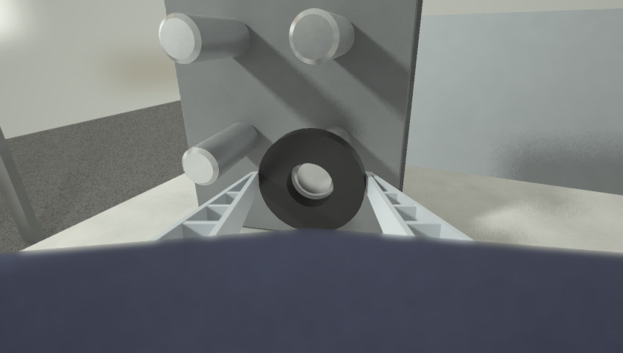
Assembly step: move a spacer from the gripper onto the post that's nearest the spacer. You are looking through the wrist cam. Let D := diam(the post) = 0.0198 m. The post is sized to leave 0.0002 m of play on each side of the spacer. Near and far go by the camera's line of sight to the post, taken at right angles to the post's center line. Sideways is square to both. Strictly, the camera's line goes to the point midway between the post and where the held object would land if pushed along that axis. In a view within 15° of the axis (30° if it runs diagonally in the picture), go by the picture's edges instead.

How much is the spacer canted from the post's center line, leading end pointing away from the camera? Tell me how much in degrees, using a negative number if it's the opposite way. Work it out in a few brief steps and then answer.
If it were straight, the spacer would be seen about 27° from end-on
It's seen about 27° from end-on
Its back end leans 27 - 27 = 0°
So: 0
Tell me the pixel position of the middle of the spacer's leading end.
(313, 178)
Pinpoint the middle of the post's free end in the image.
(314, 177)
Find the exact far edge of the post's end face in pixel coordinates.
(306, 191)
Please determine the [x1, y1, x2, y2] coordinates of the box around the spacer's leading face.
[264, 128, 366, 223]
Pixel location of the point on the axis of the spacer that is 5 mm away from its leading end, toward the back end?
(310, 183)
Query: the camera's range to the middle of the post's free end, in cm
14.6 cm
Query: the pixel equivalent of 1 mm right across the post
2.2
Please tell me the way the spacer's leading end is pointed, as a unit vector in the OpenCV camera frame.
[0.23, -0.39, 0.89]
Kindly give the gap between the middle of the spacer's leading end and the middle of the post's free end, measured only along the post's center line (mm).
1.4
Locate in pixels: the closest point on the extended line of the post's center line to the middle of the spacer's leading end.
(313, 179)
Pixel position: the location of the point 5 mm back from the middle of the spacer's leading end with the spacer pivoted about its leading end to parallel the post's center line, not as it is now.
(310, 183)
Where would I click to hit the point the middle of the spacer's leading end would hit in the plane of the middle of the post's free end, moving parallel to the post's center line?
(314, 177)
